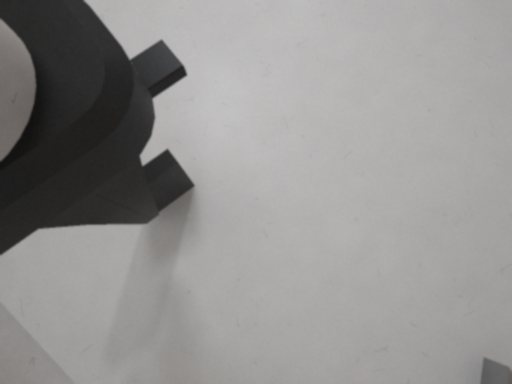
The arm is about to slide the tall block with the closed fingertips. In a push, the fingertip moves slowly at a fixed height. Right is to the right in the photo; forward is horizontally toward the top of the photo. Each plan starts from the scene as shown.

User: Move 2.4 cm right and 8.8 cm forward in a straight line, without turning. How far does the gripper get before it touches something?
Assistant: About 2.4 cm

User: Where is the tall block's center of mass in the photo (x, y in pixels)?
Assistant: [161, 184]

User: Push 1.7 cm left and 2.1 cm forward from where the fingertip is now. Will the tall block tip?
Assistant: Yes

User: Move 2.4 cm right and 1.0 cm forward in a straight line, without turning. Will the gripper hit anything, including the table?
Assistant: No.
